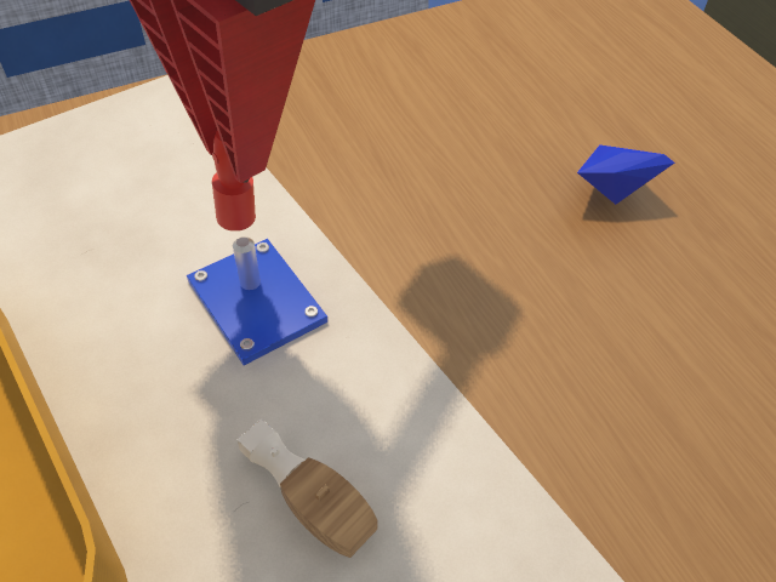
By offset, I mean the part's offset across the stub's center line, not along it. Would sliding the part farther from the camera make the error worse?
Yes

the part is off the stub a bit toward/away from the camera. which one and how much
away, 4 mm

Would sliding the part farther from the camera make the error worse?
Yes

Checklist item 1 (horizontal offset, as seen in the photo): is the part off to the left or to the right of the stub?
Left

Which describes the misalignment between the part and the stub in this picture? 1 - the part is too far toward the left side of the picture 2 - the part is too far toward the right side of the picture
1

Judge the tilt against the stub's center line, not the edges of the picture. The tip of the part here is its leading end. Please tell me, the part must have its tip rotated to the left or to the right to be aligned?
To the right.

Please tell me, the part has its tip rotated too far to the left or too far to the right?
Too far to the left.
